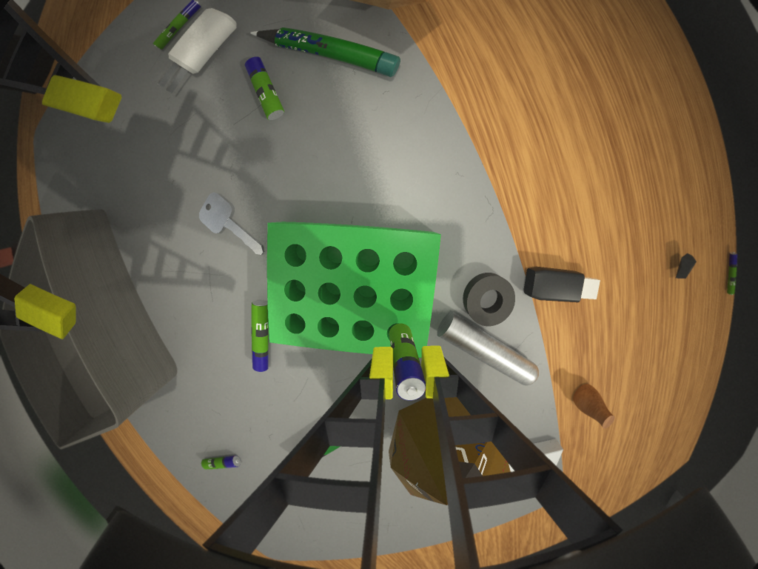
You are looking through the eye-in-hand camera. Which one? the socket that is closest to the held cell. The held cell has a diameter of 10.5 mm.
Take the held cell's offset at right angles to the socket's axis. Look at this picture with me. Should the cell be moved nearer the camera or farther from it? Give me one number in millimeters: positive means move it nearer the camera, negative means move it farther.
-3.0 mm
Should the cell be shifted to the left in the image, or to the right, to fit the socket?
It should be shifted to the left.
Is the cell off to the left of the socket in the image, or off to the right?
It's off to the right.
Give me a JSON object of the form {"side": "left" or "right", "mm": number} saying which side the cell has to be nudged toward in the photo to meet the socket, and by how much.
{"side": "left", "mm": 1.0}
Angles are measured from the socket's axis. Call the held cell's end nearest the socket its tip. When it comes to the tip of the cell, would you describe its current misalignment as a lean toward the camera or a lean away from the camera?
Toward
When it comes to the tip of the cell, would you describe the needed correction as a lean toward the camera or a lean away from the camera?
Away
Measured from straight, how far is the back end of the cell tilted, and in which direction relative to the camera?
4°, away from the camera
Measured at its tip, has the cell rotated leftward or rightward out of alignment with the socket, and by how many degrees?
Leftward, 3°
